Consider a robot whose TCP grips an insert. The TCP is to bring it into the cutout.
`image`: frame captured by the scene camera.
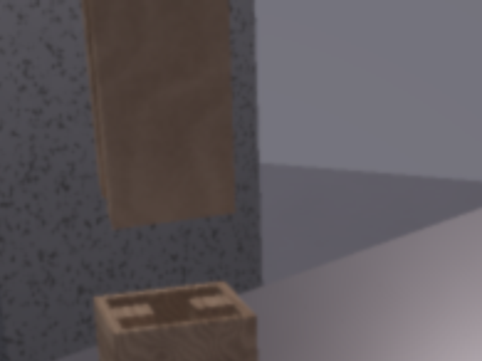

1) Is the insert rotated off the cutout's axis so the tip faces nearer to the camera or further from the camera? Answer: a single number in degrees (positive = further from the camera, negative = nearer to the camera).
11

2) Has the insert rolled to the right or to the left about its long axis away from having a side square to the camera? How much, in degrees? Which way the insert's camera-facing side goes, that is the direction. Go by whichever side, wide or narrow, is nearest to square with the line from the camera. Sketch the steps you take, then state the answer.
Across its tip, its midline runs from [105, 206] to [223, 190]
Square to the camera, that would run from [105, 203] to [224, 193]
So it's rolled about 7° to the right
=> 7 deg right

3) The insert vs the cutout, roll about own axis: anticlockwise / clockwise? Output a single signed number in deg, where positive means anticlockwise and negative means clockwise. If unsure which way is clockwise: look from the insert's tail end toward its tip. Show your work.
Across its tip, its midline runs from [105, 206] to [223, 190]
Matched to the cutout, that would run from [106, 207] to [223, 189]
So it's rolled about 2° clockwise
=> -2

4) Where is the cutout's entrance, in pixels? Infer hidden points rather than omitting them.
[171, 306]

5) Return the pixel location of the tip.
[164, 198]

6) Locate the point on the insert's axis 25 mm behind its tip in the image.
[160, 123]

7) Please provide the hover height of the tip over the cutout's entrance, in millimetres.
36.5

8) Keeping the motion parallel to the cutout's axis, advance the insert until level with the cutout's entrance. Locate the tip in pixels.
[171, 305]

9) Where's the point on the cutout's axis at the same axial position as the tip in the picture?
[164, 199]
